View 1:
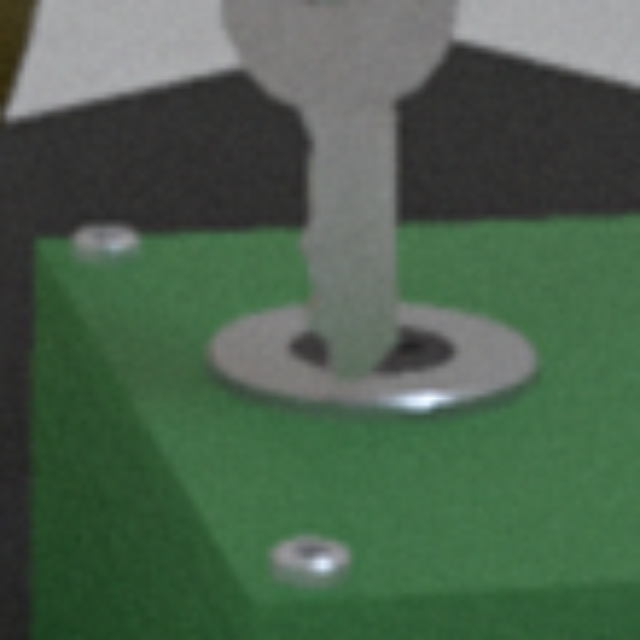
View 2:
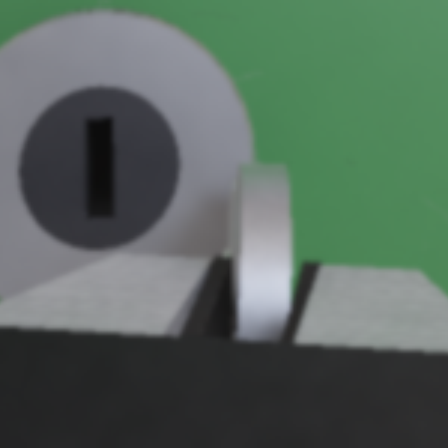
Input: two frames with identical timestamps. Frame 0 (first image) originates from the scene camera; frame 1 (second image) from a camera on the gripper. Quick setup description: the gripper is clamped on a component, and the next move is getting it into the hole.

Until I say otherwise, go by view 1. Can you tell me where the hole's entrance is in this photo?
(372, 348)
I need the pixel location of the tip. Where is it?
(347, 377)
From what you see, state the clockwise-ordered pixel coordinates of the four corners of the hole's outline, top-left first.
(318, 346), (419, 341), (426, 350), (325, 355)
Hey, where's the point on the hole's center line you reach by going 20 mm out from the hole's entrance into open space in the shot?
(379, 117)
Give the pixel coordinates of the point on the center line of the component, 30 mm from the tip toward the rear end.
(340, 15)
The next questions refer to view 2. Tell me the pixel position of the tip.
(240, 221)
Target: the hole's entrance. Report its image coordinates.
(100, 167)
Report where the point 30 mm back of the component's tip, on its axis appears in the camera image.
(254, 303)
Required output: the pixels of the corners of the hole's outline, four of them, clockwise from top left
(85, 118), (113, 116), (115, 217), (85, 218)
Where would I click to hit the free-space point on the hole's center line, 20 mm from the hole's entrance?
(95, 197)
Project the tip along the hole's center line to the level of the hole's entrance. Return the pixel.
(238, 218)
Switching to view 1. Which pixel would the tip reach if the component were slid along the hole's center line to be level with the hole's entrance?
(346, 396)
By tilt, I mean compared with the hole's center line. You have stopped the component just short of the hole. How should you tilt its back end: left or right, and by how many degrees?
Right, 3°
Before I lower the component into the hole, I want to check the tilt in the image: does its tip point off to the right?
Yes
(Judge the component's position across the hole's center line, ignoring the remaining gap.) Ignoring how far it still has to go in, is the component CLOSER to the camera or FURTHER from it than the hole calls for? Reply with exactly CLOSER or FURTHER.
CLOSER
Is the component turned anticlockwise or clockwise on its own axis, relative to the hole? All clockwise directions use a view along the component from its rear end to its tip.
Clockwise
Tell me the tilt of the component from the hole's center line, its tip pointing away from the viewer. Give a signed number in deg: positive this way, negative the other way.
-2
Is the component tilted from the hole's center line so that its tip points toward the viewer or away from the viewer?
Toward
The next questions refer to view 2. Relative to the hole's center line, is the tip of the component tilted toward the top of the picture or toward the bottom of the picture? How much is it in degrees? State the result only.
Up, 2°
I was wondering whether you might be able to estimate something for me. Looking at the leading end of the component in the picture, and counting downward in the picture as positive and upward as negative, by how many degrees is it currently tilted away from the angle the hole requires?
-2°
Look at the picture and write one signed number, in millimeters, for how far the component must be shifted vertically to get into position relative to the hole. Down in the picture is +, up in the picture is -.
-4.6 mm
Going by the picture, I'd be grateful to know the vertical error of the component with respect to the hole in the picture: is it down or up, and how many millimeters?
Down, 4.6 mm
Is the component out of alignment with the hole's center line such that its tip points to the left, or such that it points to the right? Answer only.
Right
